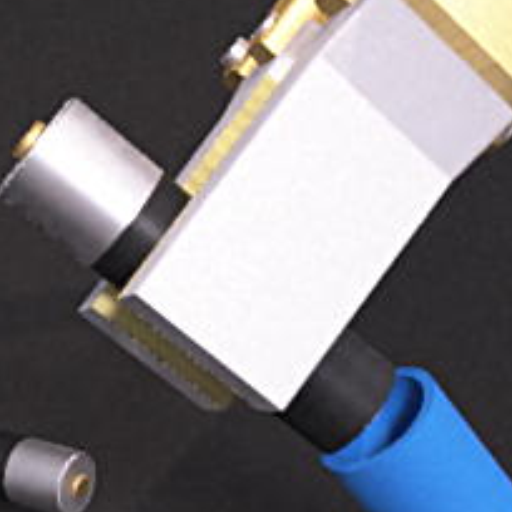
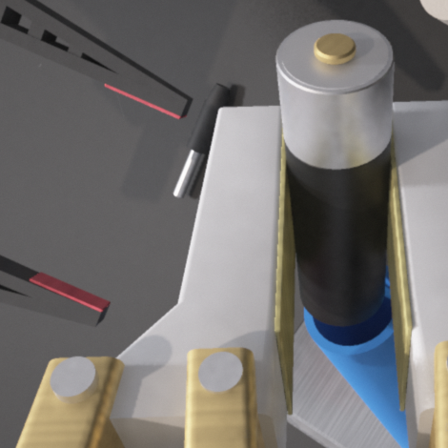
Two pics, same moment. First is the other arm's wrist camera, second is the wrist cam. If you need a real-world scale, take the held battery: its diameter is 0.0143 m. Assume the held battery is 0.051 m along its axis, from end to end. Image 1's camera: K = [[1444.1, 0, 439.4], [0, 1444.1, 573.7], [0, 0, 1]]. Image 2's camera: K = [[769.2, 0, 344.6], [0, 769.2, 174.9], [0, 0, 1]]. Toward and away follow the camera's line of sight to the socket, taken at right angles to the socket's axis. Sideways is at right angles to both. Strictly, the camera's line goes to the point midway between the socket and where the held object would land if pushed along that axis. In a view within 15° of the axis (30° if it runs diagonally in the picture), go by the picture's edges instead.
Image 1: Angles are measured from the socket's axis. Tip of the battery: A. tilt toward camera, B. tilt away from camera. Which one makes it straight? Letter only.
B
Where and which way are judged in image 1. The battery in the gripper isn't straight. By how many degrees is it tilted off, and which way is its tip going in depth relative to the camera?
14°, tip toward the camera
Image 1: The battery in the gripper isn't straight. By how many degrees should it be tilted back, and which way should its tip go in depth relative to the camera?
14°, tip away from the camera
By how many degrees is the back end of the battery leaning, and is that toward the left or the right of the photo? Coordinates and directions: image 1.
11°, toward the left.
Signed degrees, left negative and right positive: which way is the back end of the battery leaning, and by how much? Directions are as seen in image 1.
-11°
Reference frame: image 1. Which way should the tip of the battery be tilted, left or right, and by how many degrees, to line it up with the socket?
Left, 11 degrees
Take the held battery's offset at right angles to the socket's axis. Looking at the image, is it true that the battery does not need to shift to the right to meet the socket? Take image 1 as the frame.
No
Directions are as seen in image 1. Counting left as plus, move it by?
-1 mm
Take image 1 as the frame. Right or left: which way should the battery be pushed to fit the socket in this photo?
It should be pushed to the right.
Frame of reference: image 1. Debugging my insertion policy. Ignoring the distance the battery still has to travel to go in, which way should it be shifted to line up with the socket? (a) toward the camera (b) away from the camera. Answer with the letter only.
b
